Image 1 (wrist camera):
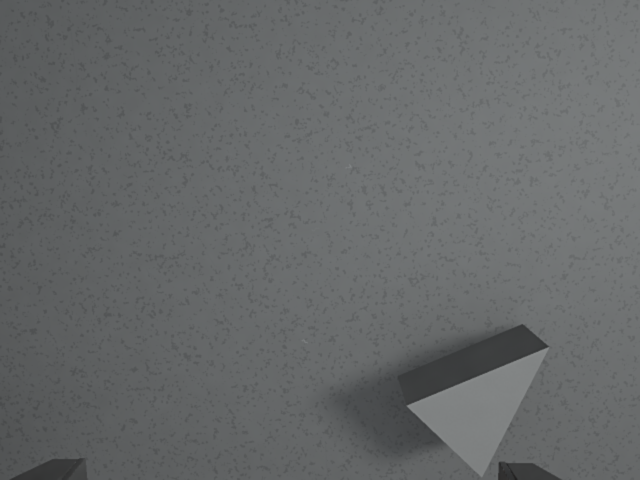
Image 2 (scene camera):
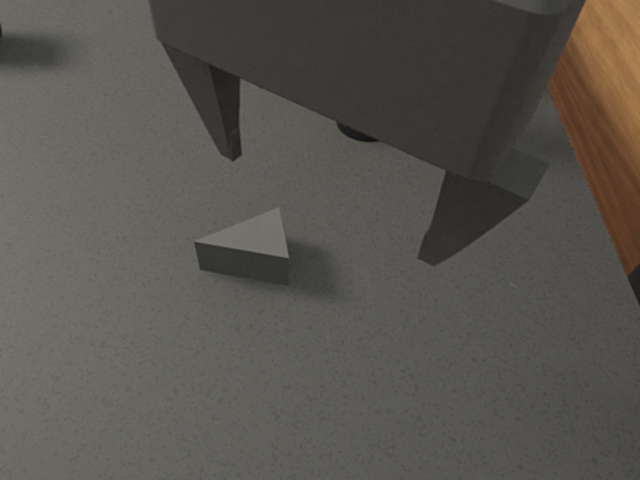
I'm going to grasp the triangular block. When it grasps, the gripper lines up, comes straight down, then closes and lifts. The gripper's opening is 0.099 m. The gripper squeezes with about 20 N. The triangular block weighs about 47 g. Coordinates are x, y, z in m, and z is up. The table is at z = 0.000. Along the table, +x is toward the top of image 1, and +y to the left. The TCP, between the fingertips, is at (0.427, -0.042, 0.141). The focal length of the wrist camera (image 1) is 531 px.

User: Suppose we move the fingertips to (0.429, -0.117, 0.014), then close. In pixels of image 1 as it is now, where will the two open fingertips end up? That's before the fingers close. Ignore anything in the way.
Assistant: (364, 315) and (574, 315)

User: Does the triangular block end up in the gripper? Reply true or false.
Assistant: false
